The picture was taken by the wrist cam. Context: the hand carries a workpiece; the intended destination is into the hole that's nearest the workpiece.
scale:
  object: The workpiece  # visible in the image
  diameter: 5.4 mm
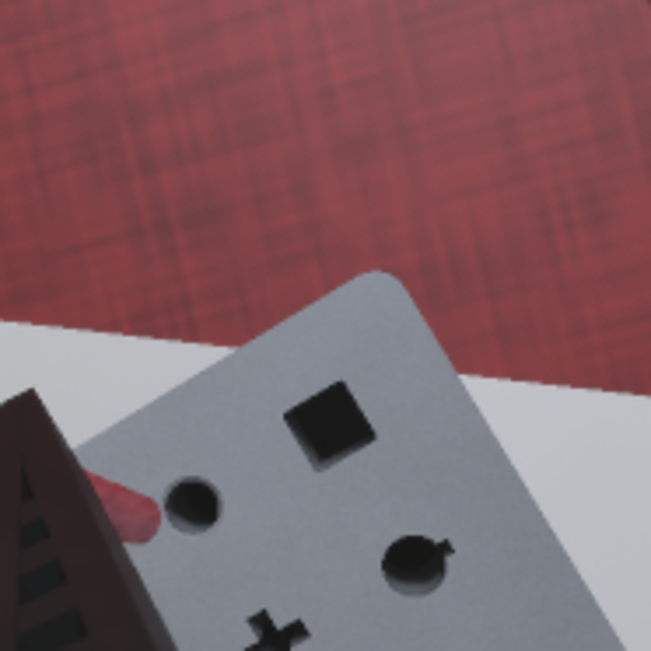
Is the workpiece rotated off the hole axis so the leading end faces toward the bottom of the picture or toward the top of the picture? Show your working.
Leading end at (139, 520)
10 mm back along its center line: (94, 502)
If it were straight, that would be at (127, 529)
The difference has a component of 25.0 px toward the top of the picture
At about 9.89 px/mm, that's 25.0 / 9.89 = 2.5 mm
Its tail end leans asin(2.5 / 10) = 14° that way, so its leading end points toward the bottom of the picture
=> Down
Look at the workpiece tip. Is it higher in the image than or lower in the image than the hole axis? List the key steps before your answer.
Leading end at (139, 520), hole at (191, 508)
Gap along the axis ≈ 45.4 mm
Pushed straight in, it lands at (181, 489)
Its miss has a component of 18.1 px toward the top of the picture
Scale that way ≈ 7.61 px/mm
Offset = 18.1 / 7.61 = 2.4 mm
=> Higher
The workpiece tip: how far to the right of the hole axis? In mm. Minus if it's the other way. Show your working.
Leading end at (139, 520), hole at (191, 508)
Gap along the axis ≈ 45.4 mm
Pushed straight in, it lands at (181, 489)
Its miss has a component of 9.9 px left
Scale that way ≈ 7.65 px/mm
Offset = 9.9 / 7.65 = 1.3 mm
=> -1.3
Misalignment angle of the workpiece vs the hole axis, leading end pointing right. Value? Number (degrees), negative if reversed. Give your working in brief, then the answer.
Leading end at (139, 520)
10 mm back along its center line: (94, 502)
If it were straight, that would be at (127, 529)
The difference has a component of 34.3 px left
At about 9.86 px/mm, that's 34.3 / 9.86 = 3.5 mm
Its tail end leans asin(3.5 / 10) = 20° that way, so its leading end points right
=> +20
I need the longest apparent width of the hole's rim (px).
55
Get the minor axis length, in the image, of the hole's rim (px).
54
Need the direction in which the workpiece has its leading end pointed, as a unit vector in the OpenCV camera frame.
[0.53, 0.19, 0.83]
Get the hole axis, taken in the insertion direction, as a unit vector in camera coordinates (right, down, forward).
[0.21, -0.07, 0.98]
